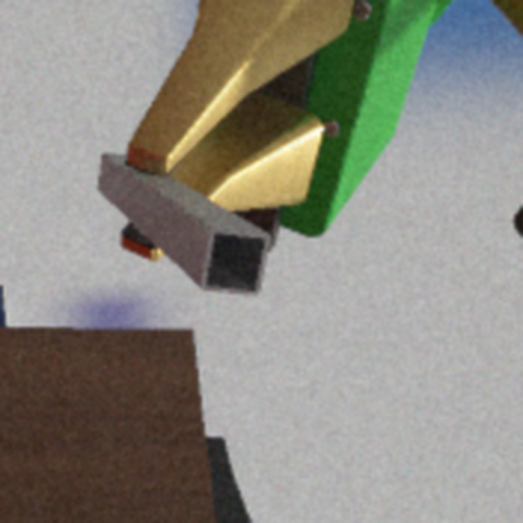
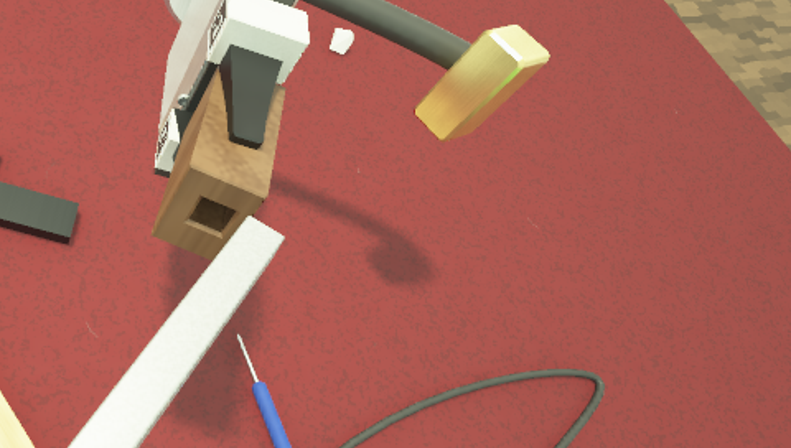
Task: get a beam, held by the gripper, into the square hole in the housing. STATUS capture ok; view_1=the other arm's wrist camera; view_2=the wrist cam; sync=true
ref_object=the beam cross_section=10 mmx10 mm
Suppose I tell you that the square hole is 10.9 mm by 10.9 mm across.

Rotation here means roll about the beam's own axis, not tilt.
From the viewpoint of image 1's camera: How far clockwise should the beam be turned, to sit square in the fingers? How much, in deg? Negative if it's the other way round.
-11

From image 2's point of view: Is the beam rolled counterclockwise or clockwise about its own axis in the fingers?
Counterclockwise

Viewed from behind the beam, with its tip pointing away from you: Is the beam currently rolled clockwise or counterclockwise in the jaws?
Counterclockwise

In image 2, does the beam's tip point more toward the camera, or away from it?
Away

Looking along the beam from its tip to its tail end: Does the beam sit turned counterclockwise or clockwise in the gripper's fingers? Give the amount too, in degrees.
11 degrees clockwise
